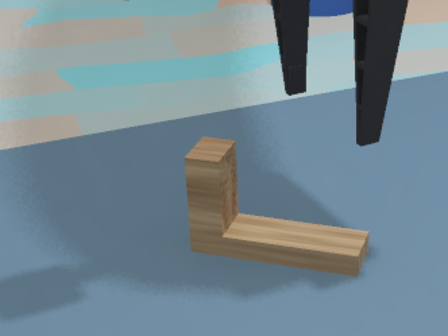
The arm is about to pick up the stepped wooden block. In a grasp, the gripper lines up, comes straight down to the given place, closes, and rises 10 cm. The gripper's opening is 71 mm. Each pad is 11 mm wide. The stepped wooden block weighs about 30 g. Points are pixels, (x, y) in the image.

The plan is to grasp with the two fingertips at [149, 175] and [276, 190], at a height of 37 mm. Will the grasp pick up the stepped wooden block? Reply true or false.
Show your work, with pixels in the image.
Way in: clear.
The fingers overlap it by 20 mm from their tips.
Width at the pads: 18 mm
Once gripped, the pads press on it head-on.
Weight: about 30 g
Center of mass: [251, 218], 21 mm horizontally from the middle of where it's gripped
The pads can hold that.
Answer: true
